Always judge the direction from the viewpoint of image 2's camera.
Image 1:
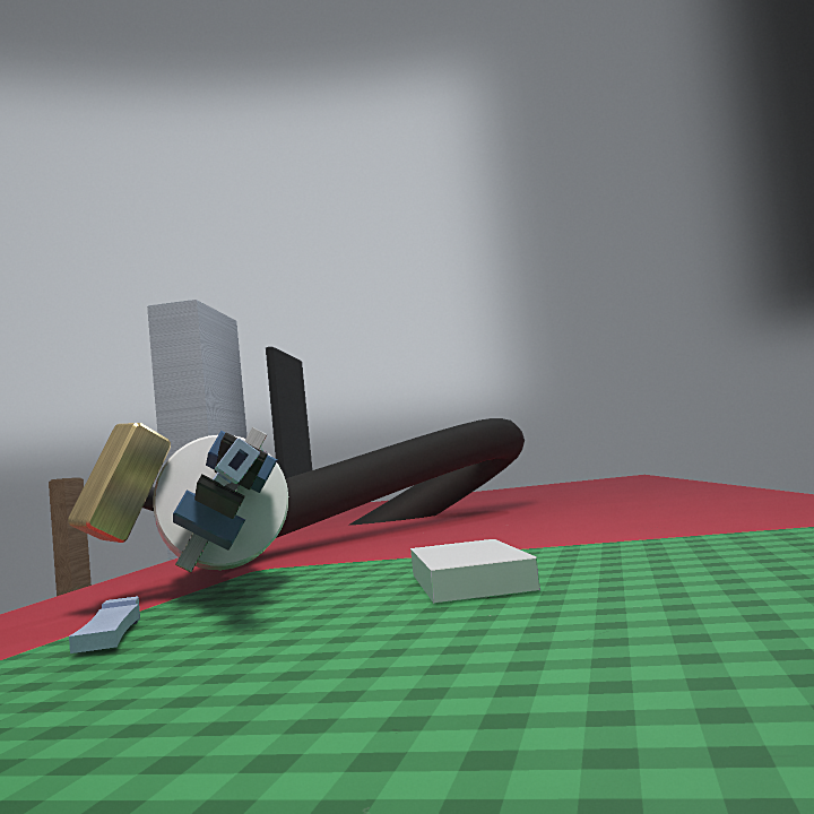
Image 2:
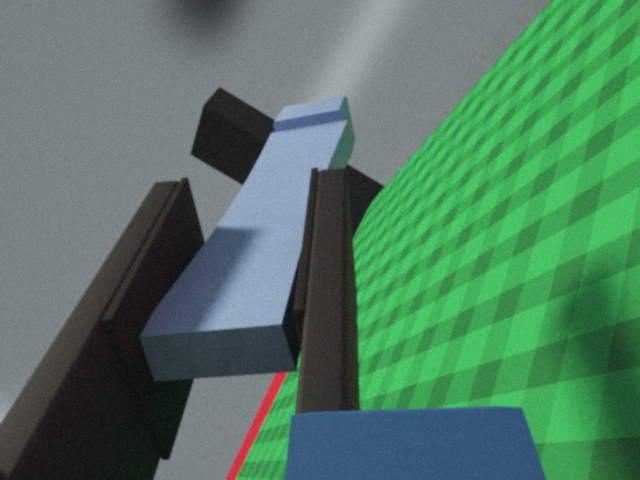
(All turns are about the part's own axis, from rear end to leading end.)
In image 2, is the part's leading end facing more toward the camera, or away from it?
away

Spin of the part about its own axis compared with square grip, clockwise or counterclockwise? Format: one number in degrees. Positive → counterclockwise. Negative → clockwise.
7

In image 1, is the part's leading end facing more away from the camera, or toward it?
toward
